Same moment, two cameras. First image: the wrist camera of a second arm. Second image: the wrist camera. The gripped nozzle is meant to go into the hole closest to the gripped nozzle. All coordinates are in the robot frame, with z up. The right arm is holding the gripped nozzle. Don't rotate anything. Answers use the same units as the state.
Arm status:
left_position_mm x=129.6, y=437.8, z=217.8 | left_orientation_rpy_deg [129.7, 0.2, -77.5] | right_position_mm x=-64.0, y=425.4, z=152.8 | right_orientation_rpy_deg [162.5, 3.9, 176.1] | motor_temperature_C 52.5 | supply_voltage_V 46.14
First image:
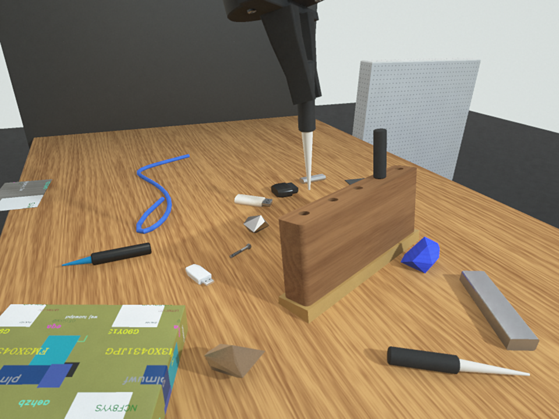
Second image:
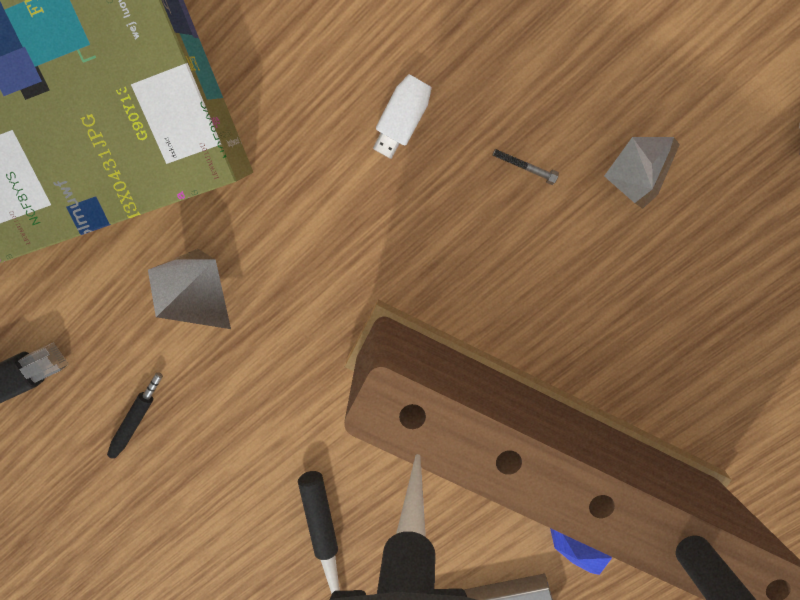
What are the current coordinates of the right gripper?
x=-64.0, y=425.4, z=152.8
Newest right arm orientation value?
[162.5, 3.9, 176.1]
